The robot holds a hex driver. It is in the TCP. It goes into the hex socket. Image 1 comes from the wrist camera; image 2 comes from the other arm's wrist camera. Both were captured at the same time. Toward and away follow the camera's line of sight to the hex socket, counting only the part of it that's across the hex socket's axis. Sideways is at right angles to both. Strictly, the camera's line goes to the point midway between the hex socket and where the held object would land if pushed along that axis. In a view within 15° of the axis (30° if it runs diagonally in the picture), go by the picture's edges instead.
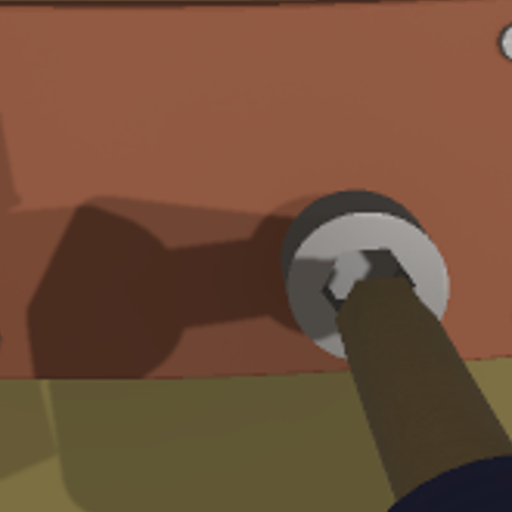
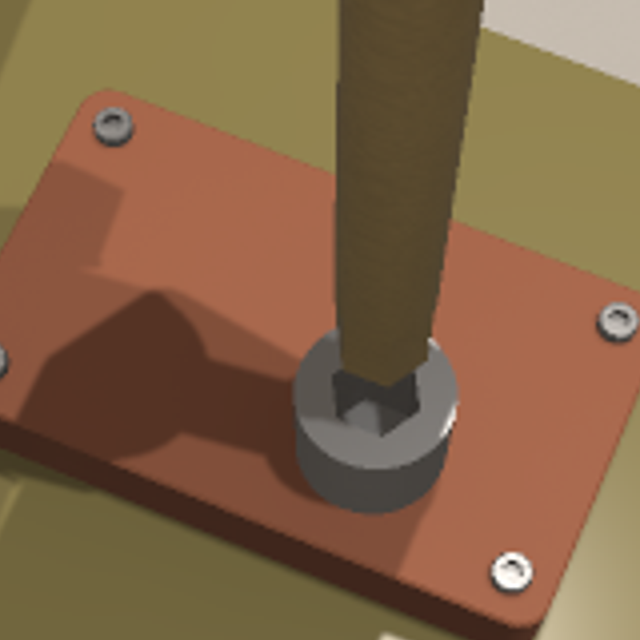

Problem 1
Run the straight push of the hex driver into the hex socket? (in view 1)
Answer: Yes. It's lined up and straight, so slide it straight in.
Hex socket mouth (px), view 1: [368, 288]
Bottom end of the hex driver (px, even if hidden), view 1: [382, 315]
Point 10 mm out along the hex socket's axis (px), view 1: [379, 312]
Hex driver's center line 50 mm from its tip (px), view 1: [467, 498]
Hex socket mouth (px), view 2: [375, 392]
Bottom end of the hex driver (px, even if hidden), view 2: [381, 345]
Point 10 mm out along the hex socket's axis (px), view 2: [380, 346]
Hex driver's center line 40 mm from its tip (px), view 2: [405, 70]
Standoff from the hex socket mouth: 10.5 mm
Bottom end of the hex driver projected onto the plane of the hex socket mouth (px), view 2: [377, 394]
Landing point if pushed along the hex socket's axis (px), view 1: [370, 289]
